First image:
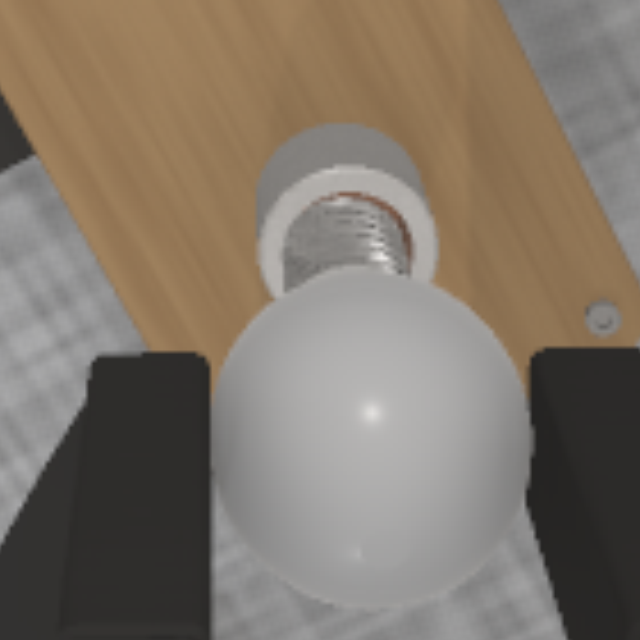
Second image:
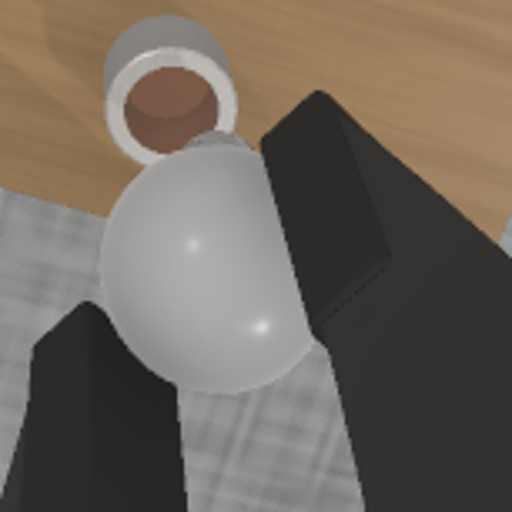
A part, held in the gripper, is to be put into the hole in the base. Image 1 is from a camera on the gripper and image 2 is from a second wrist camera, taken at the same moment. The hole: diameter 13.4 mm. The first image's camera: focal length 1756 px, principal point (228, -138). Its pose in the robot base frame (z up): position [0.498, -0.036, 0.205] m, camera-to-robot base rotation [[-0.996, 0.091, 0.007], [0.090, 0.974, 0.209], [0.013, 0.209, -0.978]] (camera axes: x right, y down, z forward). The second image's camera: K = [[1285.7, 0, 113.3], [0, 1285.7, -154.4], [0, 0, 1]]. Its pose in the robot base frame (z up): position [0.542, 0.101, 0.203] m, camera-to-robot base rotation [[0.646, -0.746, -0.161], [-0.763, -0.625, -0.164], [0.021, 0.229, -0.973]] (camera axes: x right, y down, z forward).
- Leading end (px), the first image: (342, 248)
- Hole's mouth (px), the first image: (348, 253)
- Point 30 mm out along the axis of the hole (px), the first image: (376, 401)
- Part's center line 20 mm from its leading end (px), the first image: (361, 379)
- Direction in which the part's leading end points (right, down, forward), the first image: [-0.02, -0.35, 0.94]
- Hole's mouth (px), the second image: (171, 111)
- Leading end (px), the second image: (218, 172)
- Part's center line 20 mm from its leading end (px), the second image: (217, 237)
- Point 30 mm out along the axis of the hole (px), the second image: (188, 220)
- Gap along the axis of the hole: 12.0 mm
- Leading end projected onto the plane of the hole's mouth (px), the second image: (210, 131)
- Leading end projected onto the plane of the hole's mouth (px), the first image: (333, 198)
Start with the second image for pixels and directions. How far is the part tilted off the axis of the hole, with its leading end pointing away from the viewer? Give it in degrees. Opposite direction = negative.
7
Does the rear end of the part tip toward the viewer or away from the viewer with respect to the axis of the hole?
Toward
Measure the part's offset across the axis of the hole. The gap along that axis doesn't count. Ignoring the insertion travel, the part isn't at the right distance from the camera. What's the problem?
It's too far from the camera.
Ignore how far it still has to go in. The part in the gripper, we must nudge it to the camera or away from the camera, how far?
To the camera, 4.1 mm.
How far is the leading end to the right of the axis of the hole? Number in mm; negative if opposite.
4.8
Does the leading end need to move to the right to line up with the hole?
No
